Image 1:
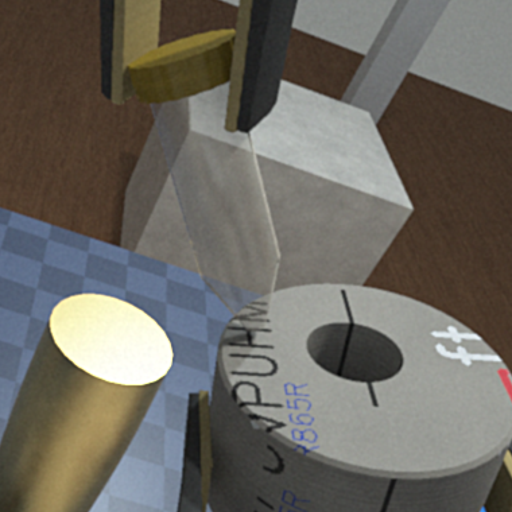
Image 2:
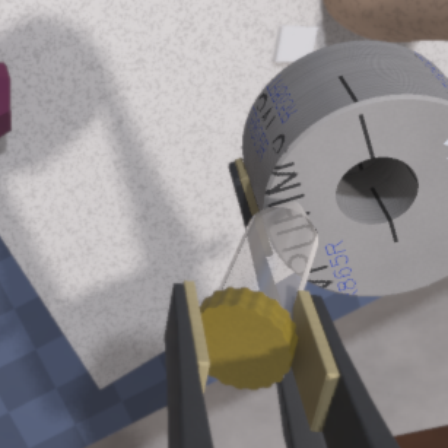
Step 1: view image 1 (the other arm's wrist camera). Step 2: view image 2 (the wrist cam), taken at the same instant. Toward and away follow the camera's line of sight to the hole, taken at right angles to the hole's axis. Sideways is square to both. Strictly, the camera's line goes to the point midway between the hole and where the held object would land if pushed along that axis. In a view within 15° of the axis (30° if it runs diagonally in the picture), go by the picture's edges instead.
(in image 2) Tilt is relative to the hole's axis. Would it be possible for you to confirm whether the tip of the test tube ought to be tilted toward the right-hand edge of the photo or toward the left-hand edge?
It ought to be tilted toward the left-hand edge.

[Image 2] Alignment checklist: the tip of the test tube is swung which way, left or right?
right

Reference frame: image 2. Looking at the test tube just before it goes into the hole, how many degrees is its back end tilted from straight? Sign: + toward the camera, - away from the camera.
+12°

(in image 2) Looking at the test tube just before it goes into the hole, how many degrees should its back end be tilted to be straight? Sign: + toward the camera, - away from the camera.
-12°

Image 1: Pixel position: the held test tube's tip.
(256, 326)

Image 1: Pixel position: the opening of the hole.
(354, 351)

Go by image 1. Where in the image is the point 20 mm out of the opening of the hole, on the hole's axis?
(374, 272)

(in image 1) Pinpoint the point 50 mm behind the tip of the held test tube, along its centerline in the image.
(196, 103)

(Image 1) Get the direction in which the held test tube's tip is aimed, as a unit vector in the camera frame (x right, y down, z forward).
[0.31, 0.86, 0.40]

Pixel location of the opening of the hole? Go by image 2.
(376, 191)

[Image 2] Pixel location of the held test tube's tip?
(293, 208)

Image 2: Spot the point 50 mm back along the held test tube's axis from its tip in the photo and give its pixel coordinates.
(249, 318)

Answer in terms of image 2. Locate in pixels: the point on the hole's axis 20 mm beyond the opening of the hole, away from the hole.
(401, 235)

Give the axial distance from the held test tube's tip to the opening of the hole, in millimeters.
2.0 mm

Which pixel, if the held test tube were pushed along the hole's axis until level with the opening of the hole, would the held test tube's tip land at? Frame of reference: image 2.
(291, 204)

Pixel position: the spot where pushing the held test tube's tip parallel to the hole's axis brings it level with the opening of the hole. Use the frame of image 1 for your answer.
(254, 334)
